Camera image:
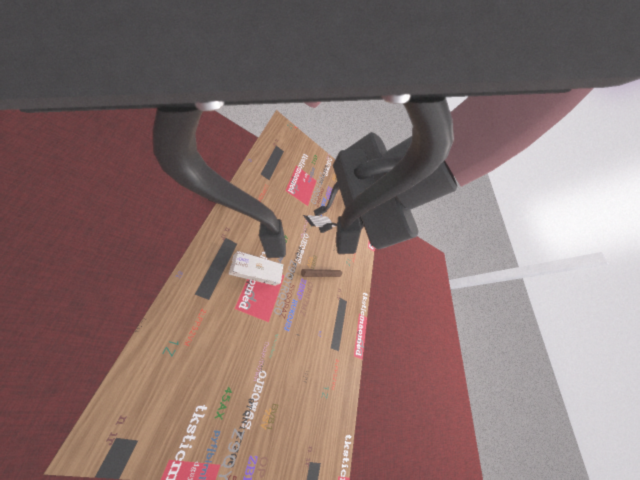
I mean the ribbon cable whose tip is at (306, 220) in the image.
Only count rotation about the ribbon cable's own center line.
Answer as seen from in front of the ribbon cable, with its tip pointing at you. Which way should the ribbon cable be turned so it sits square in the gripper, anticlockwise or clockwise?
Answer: Clockwise
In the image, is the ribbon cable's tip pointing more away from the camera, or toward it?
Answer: Toward
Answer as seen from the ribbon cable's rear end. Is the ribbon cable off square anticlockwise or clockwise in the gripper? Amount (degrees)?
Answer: Clockwise, 23.5°
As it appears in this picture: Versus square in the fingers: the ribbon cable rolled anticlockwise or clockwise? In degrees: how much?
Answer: Anticlockwise, 23.5°
